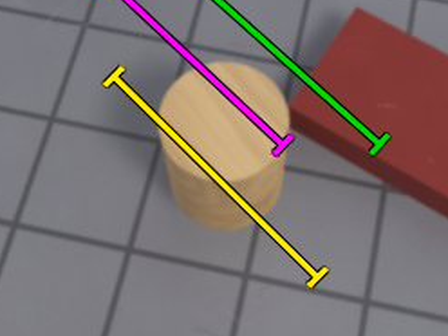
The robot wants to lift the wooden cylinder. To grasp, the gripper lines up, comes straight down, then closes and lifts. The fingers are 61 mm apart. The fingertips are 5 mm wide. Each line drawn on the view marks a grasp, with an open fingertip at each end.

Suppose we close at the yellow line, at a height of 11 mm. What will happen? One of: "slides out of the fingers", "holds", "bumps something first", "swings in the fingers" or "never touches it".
holds
